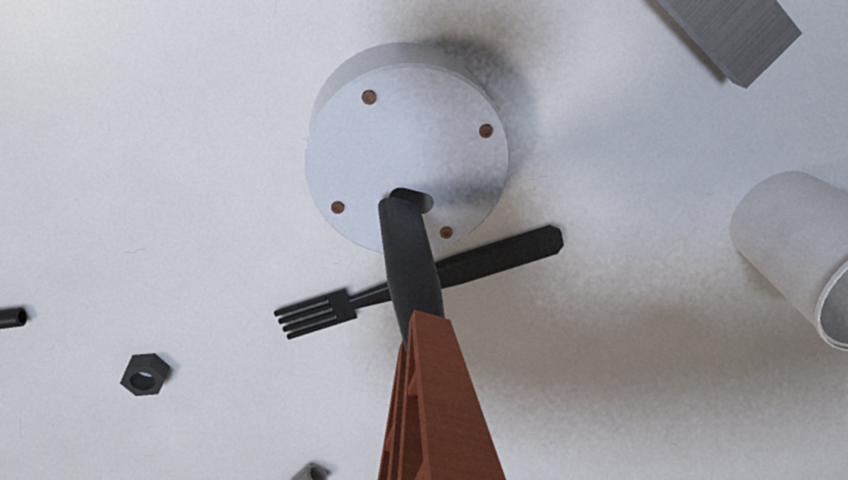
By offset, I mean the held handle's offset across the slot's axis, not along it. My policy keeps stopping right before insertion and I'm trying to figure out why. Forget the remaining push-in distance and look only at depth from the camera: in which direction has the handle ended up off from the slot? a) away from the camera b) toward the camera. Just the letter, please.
b
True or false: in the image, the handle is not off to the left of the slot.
False
